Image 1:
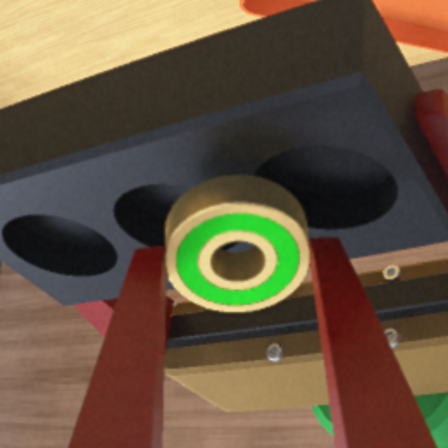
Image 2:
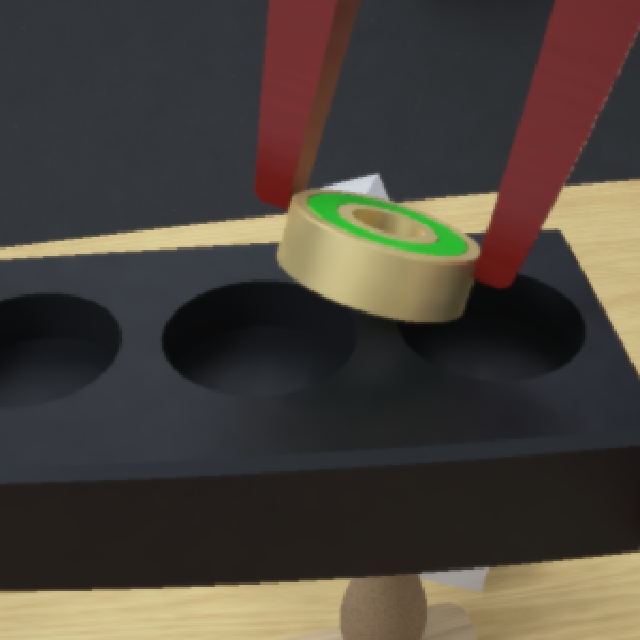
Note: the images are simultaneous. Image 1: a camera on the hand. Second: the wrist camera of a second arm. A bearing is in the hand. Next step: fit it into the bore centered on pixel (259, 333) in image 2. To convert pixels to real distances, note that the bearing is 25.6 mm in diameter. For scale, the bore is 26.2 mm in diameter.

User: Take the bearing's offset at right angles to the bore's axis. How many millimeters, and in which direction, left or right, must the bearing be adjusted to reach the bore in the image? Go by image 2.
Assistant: 14.9 mm, left
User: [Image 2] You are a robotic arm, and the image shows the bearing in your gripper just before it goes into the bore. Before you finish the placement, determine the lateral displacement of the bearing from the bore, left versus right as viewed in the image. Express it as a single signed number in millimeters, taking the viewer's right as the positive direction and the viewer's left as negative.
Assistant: +14.9 mm
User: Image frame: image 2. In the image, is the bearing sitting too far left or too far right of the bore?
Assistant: Right
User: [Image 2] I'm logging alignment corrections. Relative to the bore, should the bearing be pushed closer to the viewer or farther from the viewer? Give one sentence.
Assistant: It should be pushed closer to the viewer.
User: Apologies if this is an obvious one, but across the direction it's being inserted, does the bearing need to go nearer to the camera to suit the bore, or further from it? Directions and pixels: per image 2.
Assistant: nearer
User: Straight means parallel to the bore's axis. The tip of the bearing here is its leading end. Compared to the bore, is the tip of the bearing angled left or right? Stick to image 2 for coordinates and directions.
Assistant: Left.
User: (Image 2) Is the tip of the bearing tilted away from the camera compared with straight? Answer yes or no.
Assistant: no
